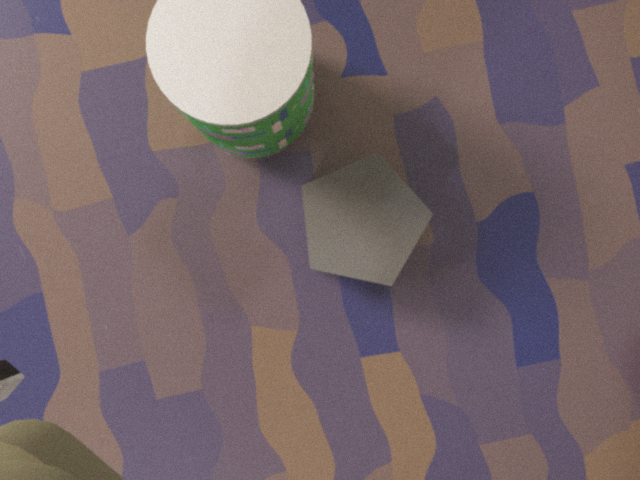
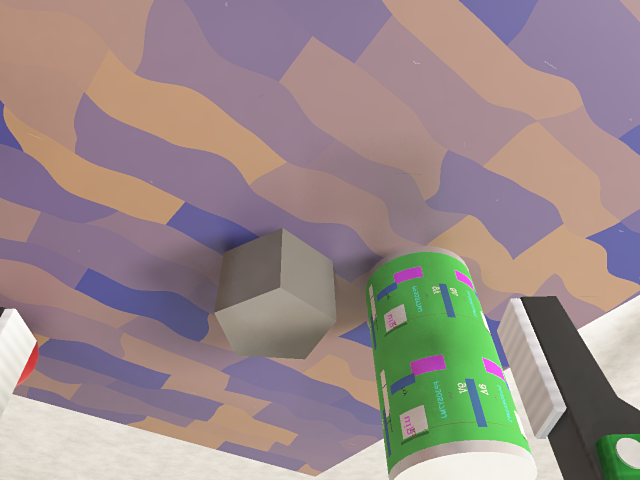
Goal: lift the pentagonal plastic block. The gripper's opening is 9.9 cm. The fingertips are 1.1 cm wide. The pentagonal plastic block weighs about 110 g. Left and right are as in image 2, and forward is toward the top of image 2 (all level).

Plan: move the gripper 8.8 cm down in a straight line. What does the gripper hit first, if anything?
Nothing
